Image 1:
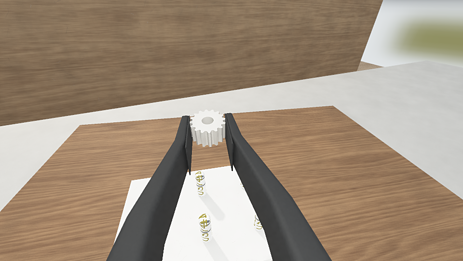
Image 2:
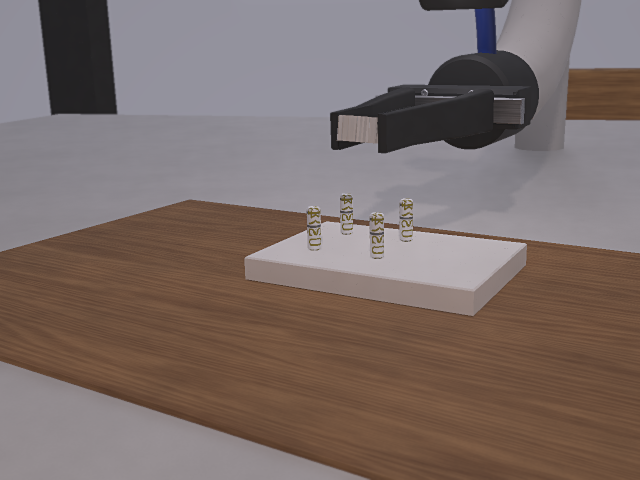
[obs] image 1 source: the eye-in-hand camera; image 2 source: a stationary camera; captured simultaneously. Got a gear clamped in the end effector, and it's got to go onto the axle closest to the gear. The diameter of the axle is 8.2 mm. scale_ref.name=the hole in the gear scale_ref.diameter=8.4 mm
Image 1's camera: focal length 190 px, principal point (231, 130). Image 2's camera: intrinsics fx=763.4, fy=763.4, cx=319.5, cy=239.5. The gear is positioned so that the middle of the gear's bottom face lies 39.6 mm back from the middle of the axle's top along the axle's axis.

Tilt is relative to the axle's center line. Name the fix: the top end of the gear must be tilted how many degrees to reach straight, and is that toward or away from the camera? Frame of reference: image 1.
10 degrees away from the camera
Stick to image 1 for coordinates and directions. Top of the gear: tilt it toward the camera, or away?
Away
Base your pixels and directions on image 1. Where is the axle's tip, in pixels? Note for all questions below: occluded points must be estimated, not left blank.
(199, 174)
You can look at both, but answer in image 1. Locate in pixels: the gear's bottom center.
(208, 134)
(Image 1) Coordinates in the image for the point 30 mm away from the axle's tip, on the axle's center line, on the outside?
(196, 146)
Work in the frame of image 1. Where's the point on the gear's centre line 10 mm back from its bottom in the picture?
(207, 124)
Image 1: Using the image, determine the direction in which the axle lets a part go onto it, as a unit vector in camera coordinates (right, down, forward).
[-0.01, 0.83, 0.55]
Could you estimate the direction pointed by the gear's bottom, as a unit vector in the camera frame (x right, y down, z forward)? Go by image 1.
[-0.02, 0.73, 0.68]
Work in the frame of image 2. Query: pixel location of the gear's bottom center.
(359, 142)
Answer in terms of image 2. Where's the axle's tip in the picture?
(376, 213)
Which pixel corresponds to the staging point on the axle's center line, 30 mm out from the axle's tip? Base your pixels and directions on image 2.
(376, 160)
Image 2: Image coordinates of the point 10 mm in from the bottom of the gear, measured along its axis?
(361, 123)
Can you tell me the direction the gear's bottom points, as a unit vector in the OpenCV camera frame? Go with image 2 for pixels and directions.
[-0.08, 0.99, 0.13]
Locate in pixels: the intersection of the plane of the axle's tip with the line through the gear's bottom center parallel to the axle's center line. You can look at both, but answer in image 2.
(360, 211)
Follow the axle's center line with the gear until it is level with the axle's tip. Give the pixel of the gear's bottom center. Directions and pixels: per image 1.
(211, 171)
